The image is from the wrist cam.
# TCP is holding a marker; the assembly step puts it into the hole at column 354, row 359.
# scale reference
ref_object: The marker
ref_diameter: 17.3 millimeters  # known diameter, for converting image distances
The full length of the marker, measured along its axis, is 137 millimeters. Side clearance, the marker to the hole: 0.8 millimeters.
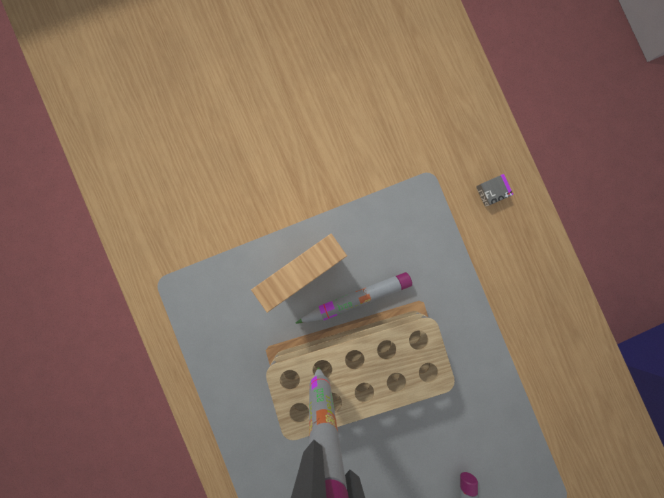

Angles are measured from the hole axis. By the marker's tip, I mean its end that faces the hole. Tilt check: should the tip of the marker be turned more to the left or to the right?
right
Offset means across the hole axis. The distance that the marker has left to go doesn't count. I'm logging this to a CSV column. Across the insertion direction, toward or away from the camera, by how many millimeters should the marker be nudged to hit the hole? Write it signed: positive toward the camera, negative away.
2.4
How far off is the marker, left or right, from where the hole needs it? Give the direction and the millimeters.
35.0 mm left
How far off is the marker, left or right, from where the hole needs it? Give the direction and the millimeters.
35.0 mm left
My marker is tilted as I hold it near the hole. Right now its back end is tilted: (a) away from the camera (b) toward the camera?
a
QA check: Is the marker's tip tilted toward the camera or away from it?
The tip is tilted 3° toward the camera.
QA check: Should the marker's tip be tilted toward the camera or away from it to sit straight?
The tip should be tilted 3° away from the camera.
